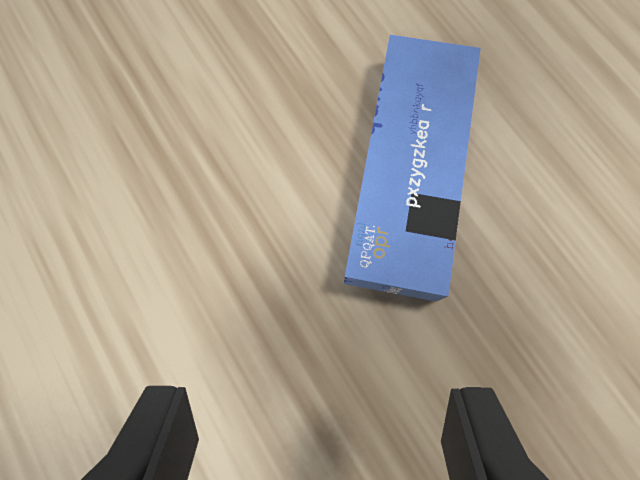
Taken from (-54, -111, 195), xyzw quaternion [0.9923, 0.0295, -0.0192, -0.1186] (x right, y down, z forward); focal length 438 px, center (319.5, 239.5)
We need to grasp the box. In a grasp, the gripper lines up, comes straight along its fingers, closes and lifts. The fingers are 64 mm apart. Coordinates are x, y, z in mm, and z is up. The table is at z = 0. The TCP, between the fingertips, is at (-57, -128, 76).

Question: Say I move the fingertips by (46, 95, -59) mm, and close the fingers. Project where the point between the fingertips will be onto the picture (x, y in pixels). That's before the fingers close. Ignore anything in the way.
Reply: (444, 167)

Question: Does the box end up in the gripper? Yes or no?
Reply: No
